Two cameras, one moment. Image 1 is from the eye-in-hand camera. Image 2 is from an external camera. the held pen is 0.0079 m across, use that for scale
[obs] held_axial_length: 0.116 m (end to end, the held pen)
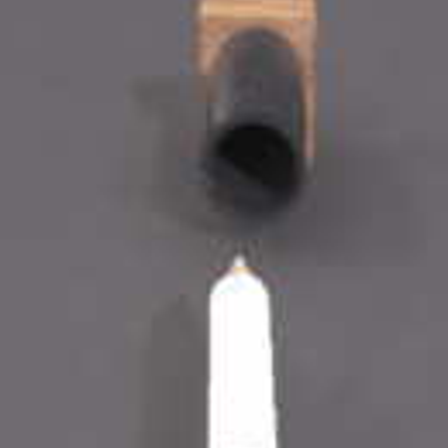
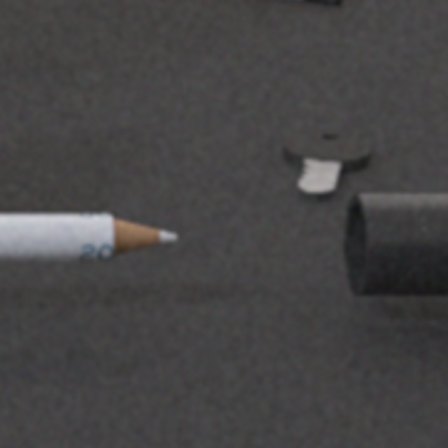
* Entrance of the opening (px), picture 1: (254, 170)
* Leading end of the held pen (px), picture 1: (239, 261)
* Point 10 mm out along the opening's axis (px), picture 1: (252, 198)
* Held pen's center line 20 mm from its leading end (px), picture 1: (240, 332)
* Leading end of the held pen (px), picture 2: (176, 237)
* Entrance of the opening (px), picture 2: (355, 245)
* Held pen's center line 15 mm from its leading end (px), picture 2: (92, 237)
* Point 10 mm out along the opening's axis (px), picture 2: (301, 245)
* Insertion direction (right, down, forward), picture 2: [0.99, 0.01, 0.17]
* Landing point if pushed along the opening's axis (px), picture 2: (354, 237)
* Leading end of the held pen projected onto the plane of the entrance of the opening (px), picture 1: (245, 165)
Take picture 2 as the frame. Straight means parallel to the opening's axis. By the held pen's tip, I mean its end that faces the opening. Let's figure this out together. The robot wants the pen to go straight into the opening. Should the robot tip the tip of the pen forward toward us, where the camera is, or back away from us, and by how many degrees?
Forward toward us, 2.5 degrees.
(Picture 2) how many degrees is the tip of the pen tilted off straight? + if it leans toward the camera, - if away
-2.5°
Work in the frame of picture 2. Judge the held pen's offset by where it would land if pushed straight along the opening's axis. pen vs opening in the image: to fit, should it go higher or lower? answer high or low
low
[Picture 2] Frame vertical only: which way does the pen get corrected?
Toward the bottom
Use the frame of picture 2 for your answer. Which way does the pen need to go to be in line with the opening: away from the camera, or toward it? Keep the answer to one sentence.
It needs to go toward the camera.
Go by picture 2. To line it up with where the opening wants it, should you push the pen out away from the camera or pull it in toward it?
Pull in
